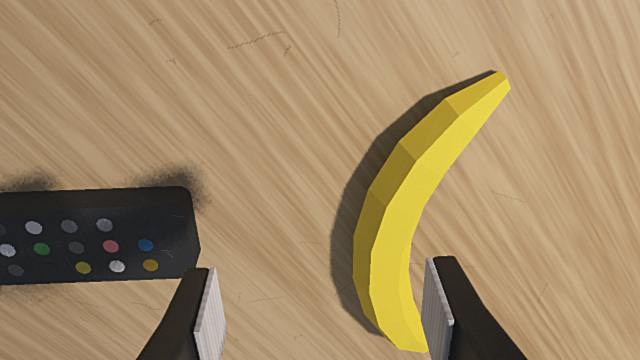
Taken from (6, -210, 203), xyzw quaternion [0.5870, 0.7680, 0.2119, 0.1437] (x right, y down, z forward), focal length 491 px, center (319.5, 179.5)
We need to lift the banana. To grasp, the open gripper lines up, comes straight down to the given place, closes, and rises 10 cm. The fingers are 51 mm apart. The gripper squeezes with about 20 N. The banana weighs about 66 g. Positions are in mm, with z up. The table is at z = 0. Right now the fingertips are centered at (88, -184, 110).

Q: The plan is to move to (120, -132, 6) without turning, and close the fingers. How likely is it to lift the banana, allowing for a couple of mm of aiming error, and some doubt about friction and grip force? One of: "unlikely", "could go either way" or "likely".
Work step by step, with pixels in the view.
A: Open fingertips: (347, 214) and (453, 210)
Their height above the table: 6 mm
Way in: clear.
The fingers overlap it by 19 mm from their tips.
Width at the pads: 33 mm
Once gripped, the pads press on it head-on.
Weight: about 66 g
Center of mass: (402, 237), 12 mm horizontally from the middle of where it's gripped
The pads can hold that.
Answer: likely

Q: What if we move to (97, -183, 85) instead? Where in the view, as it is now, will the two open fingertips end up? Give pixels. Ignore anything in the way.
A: (229, 264) and (397, 256)

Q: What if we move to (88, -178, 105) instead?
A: (245, 291) and (439, 282)

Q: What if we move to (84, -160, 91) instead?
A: (316, 258) and (492, 249)
